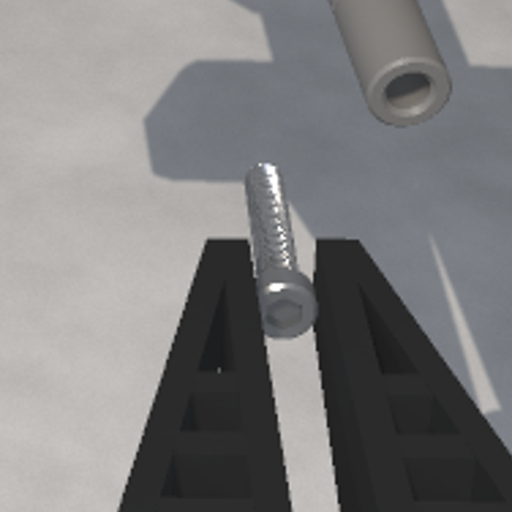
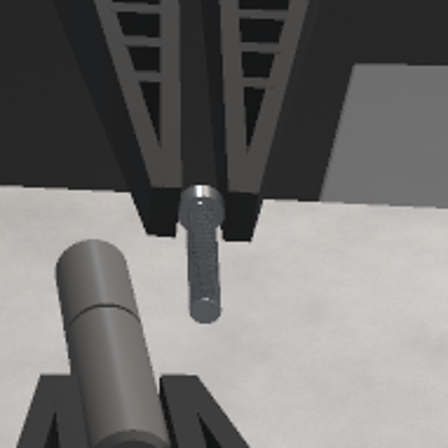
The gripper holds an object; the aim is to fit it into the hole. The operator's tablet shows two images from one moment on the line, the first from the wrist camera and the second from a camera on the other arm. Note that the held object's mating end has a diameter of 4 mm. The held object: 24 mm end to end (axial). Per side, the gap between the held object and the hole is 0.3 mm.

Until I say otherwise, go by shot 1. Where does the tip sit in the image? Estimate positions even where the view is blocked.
(263, 178)
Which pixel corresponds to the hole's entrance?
(409, 94)
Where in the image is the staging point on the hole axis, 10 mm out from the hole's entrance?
(435, 157)
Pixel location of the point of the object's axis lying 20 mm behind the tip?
(280, 290)
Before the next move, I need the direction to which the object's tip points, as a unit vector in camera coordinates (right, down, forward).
[0.03, -0.46, 0.88]
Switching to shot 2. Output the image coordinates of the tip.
(205, 312)
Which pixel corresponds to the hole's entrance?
(90, 269)
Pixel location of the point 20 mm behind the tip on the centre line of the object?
(200, 218)
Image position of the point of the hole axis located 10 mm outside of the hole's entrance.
(83, 230)
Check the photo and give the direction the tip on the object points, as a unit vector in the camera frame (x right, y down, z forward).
[-0.13, 0.58, -0.80]
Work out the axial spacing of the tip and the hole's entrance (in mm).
2.8 mm
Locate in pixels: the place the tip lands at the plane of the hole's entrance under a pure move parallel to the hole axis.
(209, 324)
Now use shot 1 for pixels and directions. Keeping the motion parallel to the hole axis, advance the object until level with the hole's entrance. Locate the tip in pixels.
(258, 161)
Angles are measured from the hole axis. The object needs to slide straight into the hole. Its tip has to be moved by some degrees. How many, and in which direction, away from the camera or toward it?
10 degrees, toward the camera.
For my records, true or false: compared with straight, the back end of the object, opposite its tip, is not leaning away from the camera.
True
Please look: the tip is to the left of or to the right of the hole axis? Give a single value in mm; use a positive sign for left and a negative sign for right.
16.5
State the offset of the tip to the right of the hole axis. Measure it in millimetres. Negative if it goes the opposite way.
-16.5
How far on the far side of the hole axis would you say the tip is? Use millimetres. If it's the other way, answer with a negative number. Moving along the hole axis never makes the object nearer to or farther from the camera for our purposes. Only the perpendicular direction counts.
2.1
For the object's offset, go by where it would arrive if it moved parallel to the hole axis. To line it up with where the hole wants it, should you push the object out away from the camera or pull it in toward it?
Pull in
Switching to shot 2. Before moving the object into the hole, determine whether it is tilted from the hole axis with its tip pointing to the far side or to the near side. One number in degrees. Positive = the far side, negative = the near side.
6
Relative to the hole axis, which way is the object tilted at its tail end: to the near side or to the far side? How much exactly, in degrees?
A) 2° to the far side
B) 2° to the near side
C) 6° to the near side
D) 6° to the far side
C
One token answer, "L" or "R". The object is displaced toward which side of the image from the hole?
R
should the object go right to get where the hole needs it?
no
